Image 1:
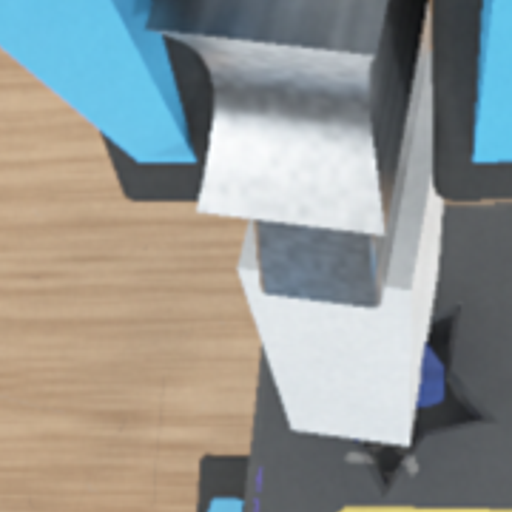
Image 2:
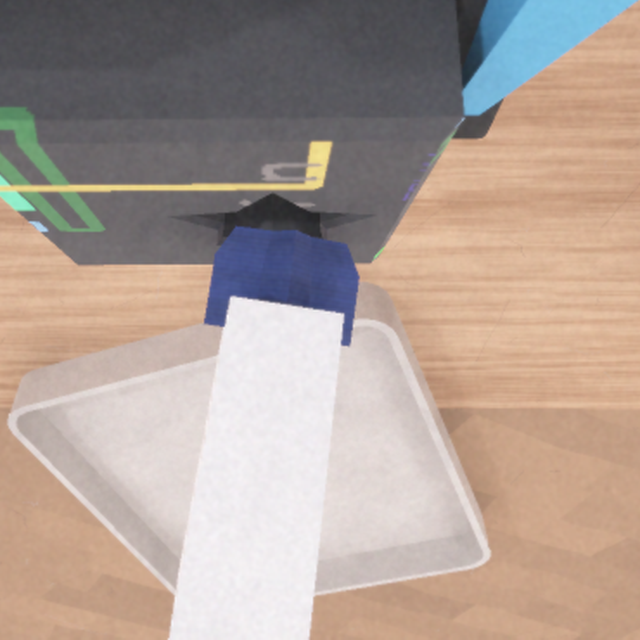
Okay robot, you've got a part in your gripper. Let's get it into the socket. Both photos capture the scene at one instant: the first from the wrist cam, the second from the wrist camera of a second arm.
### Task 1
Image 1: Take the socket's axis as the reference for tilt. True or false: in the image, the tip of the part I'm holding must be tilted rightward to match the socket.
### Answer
True

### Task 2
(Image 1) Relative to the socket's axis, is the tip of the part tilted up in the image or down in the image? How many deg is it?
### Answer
Down, 7°

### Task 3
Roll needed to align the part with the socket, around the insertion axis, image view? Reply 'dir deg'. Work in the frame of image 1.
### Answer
ccw 5

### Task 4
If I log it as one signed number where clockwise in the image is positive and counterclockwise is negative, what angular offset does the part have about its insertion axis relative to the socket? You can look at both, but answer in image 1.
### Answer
5°
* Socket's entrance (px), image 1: (391, 387)
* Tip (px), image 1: (370, 381)
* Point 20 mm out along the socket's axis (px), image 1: (348, 316)
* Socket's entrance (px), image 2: (272, 224)
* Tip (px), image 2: (289, 237)
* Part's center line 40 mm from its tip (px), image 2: (233, 619)
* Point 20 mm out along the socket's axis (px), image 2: (273, 411)
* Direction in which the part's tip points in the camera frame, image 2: [0.15, -0.98, 0.14]
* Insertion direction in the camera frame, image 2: [0.00, -0.96, 0.27]
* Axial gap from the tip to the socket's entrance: 1 mm
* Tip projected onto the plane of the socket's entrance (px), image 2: (289, 225)
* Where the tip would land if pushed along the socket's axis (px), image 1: (373, 385)
